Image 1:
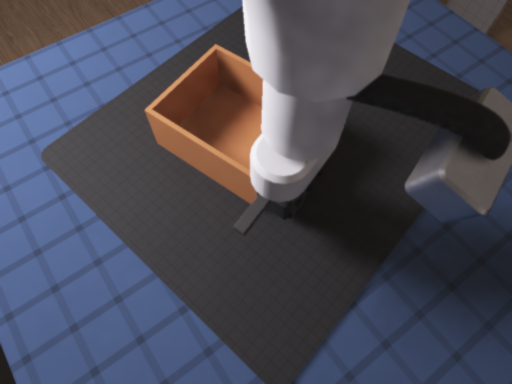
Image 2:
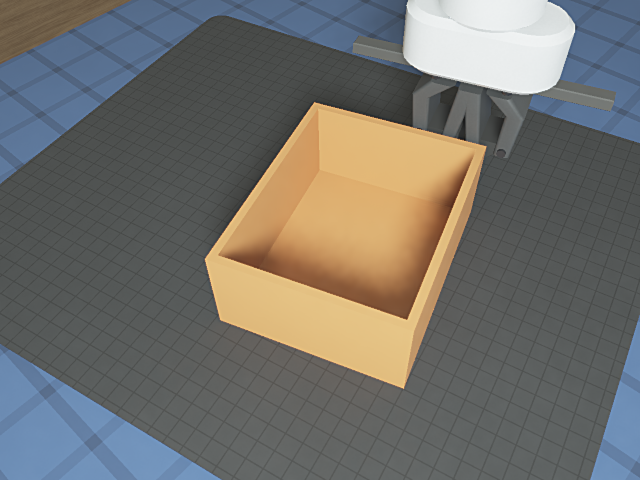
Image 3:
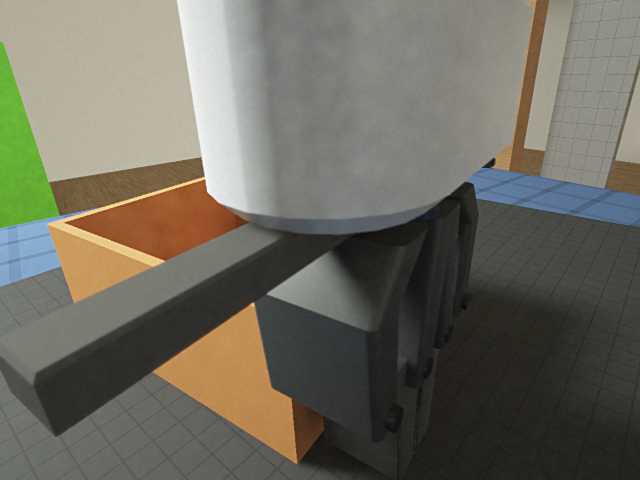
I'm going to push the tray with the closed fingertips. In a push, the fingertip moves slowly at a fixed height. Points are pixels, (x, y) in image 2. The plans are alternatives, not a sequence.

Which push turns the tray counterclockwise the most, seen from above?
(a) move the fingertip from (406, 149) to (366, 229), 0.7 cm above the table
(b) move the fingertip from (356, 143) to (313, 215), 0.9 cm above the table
(b)

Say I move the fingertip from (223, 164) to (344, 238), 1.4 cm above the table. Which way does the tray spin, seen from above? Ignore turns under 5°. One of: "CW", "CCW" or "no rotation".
no rotation

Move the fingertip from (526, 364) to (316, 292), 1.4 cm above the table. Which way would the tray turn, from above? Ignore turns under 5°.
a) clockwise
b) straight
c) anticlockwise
a

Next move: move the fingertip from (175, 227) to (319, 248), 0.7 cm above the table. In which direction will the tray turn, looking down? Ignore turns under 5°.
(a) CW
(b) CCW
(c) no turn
c

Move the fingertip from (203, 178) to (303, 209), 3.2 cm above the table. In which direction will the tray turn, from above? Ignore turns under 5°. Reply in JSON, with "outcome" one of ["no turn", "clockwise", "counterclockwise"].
{"outcome": "no turn"}

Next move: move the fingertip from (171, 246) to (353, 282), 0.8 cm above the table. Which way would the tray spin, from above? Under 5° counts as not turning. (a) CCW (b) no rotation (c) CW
a

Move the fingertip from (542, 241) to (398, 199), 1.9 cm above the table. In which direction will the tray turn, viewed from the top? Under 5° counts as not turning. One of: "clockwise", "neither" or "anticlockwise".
anticlockwise
